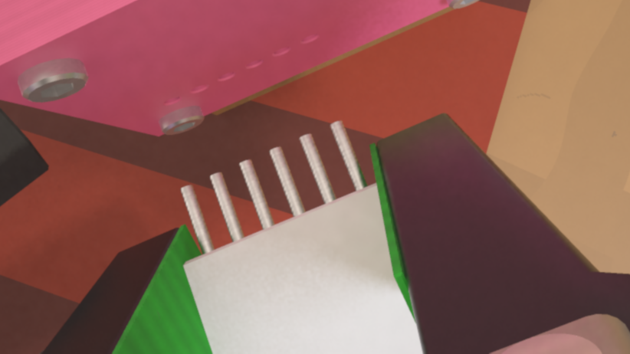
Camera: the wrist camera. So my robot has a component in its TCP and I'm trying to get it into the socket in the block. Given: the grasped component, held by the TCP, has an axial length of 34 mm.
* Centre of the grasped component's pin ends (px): [260, 155]
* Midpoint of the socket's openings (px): [240, 70]
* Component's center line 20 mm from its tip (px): [328, 338]
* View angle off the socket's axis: 73.8°
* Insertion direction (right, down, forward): [-0.38, -0.92, 0.14]
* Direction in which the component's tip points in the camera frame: [-0.36, -0.91, 0.21]
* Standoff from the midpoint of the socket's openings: 10.7 mm
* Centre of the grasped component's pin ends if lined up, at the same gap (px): [274, 156]
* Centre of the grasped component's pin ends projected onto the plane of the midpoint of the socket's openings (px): [224, 64]
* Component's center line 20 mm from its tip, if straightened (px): [331, 336]
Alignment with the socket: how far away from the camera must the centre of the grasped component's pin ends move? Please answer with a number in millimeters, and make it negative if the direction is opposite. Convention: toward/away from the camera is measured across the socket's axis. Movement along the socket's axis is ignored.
4.2
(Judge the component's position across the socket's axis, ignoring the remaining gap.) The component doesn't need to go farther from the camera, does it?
Yes, it does.
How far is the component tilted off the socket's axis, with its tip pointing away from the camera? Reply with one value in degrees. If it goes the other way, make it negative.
4.0
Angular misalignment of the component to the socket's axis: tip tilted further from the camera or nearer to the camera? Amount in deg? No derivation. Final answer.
Further, 4.0°
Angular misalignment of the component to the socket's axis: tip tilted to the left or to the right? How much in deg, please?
Right, 1.0°
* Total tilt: 4.1°
